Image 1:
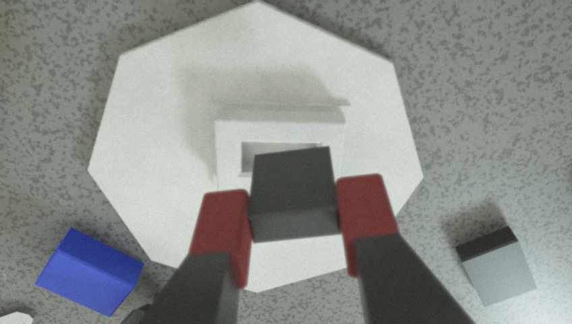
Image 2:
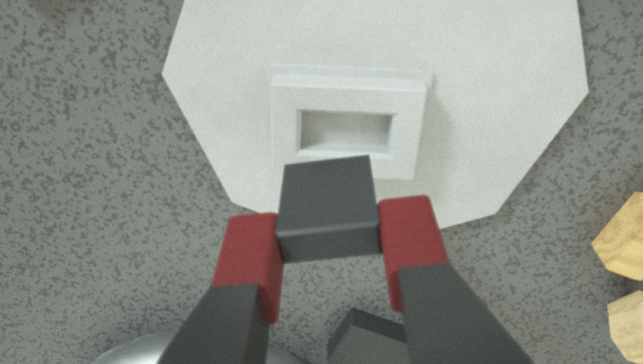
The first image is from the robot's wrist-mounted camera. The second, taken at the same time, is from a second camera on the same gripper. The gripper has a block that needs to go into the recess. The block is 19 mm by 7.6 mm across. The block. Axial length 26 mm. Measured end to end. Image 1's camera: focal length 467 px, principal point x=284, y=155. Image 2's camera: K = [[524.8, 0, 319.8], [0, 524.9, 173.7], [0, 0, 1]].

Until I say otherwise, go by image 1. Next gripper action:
Roll the block 10 degrees clockwise, as seen from its back end. Move the block 4 mm left and 5 mm to the far side. Then push it straight in.

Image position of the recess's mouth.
x=279, y=160

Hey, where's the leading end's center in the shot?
x=293, y=161

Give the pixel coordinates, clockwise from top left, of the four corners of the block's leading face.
x=257, y=155, x=327, y=146, x=329, y=168, x=261, y=175

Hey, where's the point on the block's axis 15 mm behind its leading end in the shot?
x=294, y=195

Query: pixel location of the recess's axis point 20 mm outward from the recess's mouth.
x=279, y=203

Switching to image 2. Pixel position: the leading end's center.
x=328, y=172

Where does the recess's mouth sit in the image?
x=345, y=134

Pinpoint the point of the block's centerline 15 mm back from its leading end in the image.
x=329, y=210

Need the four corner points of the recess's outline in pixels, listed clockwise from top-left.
x=300, y=113, x=393, y=117, x=389, y=155, x=300, y=151

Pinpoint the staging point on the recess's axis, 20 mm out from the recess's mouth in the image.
x=347, y=178

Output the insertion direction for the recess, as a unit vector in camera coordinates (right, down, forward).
[0.03, -0.51, 0.86]

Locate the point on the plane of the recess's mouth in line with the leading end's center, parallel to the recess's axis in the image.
x=329, y=153

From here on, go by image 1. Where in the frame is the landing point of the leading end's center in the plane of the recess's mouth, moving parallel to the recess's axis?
x=292, y=144
